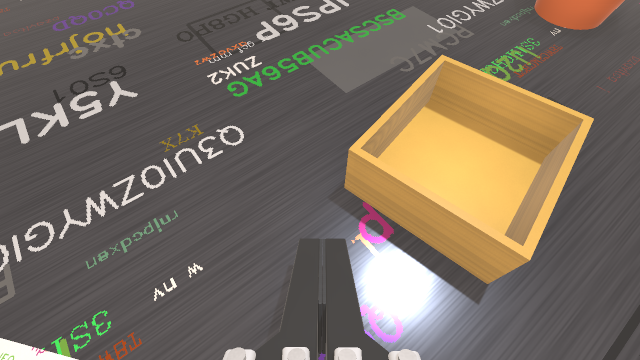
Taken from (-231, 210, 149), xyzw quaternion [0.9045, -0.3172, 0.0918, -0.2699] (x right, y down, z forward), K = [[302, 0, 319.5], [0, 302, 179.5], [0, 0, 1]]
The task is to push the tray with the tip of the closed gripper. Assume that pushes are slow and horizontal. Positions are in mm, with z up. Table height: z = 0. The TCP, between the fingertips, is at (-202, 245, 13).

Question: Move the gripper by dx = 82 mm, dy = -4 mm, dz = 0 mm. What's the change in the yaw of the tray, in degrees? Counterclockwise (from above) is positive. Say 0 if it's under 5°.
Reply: 0

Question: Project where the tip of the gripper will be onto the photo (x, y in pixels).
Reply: (443, 172)
